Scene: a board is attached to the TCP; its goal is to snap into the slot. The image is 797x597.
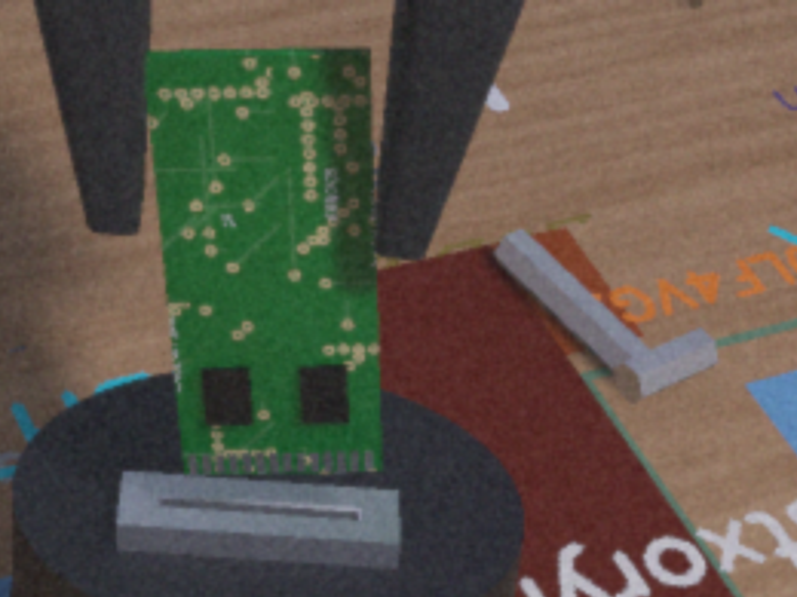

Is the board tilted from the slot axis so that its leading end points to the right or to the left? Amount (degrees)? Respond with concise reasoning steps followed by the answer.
Leading end at (283, 470)
50 mm back along its center line: (264, 179)
If it were straight, that would be at (308, 160)
The difference has a component of 41.9 px to the left
At about 7.4 px/mm, that's 41.9 / 7.4 = 5.7 mm
Its rear end leans asin(5.7 / 50) = 7° that way, so its leading end points to the right
=> 7° right
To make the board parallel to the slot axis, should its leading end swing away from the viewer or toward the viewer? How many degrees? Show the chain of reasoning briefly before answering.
Leading end at (283, 470)
50 mm back along its center line: (264, 179)
If it were straight, that would be at (308, 160)
The difference has a component of 18.6 px toward the viewer
At about 3.19 px/mm, that's 18.6 / 3.19 = 5.8 mm
Its rear end leans asin(5.8 / 50) = 7° that way, so its leading end points away from the viewer
=> 7° toward
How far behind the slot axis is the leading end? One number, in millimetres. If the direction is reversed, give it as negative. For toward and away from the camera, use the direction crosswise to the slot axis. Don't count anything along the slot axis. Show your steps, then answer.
Leading end at (283, 470), slot at (260, 507)
Gap along the axis ≈ 10.1 mm
Pushed straight in, it lands at (279, 527)
Its miss has a component of 18.5 px toward the viewer
Scale that way ≈ 3.58 px/mm
Offset = 18.5 / 3.58 = 5.2 mm
=> -5.2
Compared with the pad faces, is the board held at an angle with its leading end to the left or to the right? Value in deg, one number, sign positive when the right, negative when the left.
7
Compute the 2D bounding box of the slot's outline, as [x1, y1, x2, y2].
[160, 495, 359, 518]
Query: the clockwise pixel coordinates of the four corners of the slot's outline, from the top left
(161, 495), (358, 509), (359, 518), (160, 504)
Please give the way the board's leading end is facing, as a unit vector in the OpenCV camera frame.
[0.00, 0.71, 0.71]
